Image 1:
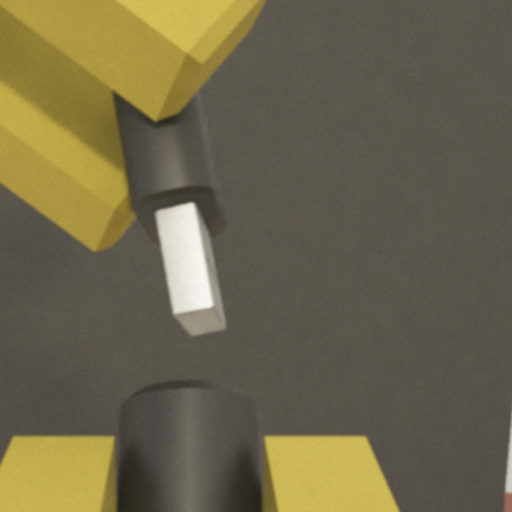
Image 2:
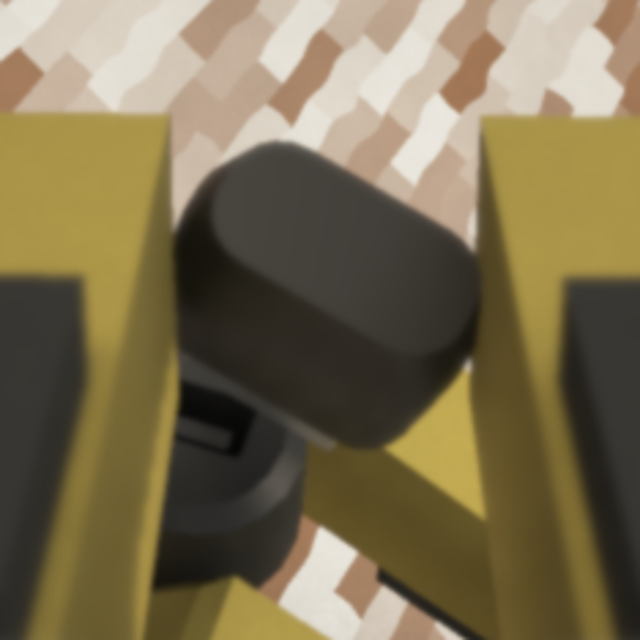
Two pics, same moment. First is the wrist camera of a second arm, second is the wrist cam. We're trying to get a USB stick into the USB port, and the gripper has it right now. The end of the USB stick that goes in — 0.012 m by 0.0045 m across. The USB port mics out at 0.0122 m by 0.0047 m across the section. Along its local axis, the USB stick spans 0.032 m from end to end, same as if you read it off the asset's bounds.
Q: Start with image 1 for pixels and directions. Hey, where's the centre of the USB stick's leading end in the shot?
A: [201, 322]
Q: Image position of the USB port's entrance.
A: [194, 406]
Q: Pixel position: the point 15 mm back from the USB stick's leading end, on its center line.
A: [178, 196]
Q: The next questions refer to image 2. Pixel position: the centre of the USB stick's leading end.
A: [270, 382]
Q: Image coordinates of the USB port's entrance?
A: [172, 406]
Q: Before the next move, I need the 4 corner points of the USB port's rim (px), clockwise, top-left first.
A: [107, 355], [260, 403], [239, 459], [83, 409]
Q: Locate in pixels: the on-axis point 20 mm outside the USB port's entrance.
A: [164, 272]
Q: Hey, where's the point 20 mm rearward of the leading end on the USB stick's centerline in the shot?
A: [313, 305]
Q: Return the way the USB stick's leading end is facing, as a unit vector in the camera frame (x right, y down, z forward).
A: [-0.18, 0.38, 0.91]
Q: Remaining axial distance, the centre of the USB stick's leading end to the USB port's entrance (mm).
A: 7.4 mm
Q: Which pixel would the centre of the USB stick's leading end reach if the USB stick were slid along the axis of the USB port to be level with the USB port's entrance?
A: [268, 427]
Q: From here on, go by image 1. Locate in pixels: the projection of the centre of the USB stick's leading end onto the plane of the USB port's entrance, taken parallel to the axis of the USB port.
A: [201, 384]
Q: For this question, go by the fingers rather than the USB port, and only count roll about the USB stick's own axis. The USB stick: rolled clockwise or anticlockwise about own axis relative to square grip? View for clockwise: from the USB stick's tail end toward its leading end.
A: Clockwise
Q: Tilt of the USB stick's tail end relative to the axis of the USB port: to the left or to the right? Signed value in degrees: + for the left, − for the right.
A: 10
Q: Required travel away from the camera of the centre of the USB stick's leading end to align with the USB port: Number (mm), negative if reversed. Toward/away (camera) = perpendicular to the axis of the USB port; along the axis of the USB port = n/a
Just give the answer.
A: 7.3
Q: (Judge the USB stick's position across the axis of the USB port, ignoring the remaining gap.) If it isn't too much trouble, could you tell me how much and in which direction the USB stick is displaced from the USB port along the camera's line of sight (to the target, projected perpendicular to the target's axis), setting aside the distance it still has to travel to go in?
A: 7.3 mm toward the camera
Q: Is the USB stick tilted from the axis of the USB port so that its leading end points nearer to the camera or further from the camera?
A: Further
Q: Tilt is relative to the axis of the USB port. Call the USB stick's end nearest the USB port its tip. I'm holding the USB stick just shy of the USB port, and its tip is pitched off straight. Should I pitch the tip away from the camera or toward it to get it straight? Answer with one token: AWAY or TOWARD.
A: TOWARD
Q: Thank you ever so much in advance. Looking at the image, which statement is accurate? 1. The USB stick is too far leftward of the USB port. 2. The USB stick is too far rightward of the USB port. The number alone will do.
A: 2
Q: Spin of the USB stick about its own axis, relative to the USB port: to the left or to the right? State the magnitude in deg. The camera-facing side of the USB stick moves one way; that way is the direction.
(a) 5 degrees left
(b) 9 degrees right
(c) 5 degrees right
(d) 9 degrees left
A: d
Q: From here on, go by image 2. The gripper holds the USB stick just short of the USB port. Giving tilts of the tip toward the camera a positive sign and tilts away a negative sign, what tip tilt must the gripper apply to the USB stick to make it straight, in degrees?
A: +13°
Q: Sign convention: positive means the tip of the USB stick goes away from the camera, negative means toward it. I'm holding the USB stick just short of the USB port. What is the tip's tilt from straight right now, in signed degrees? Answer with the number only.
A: 13
